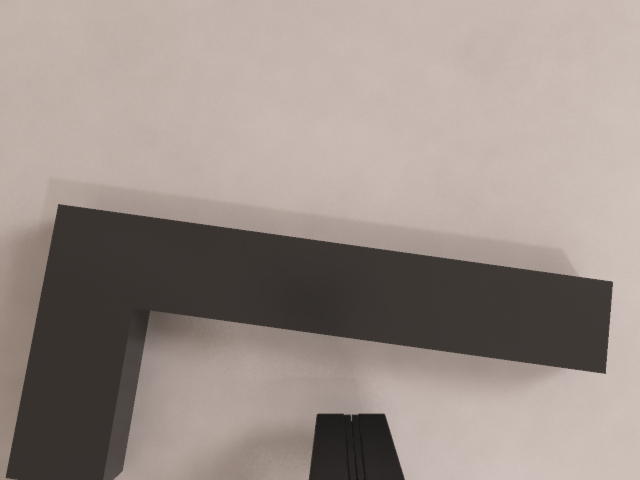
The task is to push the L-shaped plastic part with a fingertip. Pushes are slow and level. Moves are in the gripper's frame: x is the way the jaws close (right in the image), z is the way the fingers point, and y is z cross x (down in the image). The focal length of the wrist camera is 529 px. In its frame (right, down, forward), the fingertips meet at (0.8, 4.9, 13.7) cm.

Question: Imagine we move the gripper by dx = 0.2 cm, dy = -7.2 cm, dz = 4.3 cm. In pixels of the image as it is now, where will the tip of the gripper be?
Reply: (354, 115)

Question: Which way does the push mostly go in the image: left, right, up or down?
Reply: up

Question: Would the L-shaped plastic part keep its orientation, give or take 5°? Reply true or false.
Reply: false
